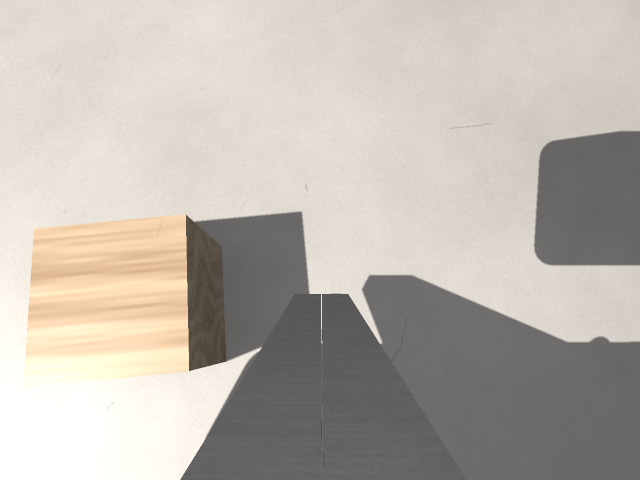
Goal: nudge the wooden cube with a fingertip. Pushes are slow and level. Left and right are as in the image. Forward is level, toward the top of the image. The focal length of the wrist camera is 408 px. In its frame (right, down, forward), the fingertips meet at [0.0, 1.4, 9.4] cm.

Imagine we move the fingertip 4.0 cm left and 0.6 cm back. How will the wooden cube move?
It slides, and turns clockwise by about 40° (seen from above).
